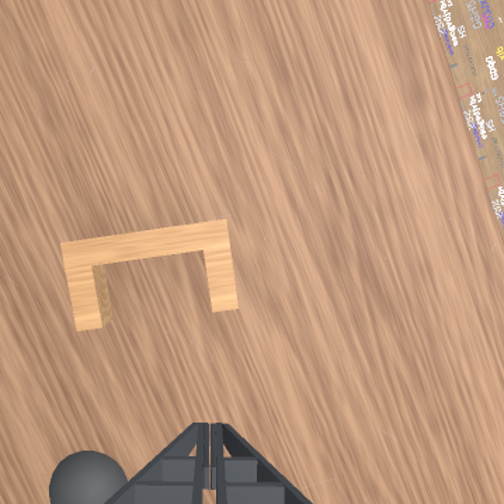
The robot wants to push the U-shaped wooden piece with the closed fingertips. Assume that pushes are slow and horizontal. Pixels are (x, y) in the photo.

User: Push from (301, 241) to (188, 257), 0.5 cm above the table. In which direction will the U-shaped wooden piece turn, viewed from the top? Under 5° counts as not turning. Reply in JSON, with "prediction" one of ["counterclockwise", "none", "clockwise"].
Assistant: {"prediction": "none"}
